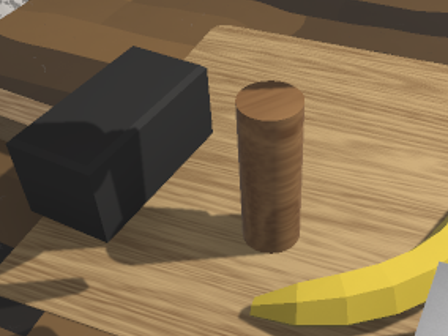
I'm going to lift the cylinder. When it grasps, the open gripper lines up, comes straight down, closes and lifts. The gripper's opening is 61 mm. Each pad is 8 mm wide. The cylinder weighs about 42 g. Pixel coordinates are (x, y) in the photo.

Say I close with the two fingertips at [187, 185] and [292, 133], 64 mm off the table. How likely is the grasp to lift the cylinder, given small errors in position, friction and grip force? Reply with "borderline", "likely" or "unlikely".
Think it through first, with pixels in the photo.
Way in: a finger hits the cylinder at [289, 89].
Answer: unlikely
